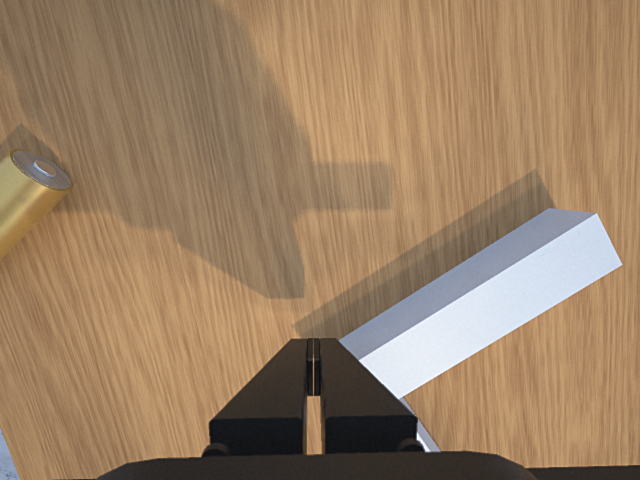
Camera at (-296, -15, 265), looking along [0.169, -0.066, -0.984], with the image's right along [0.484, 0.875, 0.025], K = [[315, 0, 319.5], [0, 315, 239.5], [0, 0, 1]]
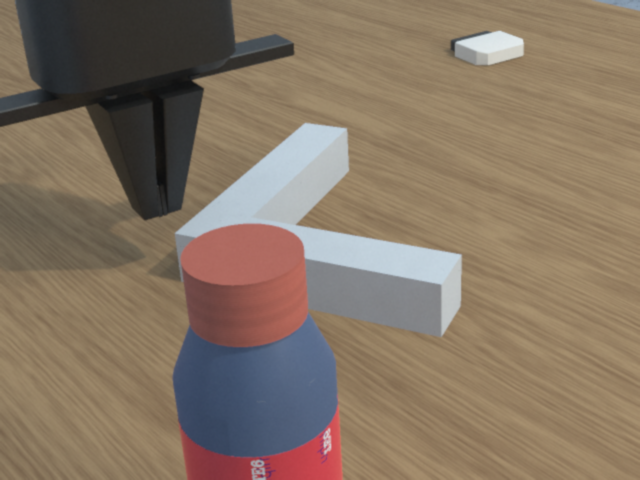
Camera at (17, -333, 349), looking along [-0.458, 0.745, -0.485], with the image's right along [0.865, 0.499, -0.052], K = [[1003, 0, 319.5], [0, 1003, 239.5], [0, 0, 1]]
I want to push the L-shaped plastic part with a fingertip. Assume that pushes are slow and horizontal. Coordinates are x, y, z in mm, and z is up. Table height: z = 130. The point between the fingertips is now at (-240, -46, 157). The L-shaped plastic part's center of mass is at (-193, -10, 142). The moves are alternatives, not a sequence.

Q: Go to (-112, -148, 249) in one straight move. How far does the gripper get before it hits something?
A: All the way

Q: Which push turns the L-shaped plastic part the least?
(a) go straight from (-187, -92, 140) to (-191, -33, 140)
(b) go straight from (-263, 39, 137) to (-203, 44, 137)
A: (a)

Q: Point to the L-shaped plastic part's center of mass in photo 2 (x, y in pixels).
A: (298, 228)

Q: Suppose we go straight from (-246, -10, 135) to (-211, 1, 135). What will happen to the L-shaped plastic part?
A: It slides, and turns clockwise by about 15° (seen from above).

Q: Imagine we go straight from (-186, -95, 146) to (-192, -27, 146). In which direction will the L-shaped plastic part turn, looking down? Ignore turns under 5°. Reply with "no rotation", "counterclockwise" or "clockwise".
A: no rotation

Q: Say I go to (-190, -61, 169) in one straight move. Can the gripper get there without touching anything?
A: Yes

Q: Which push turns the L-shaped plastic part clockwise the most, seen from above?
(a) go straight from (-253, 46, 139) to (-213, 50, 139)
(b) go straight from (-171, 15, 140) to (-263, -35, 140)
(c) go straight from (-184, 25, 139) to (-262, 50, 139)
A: (a)

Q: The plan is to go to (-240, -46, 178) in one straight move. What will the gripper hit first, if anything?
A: Nothing
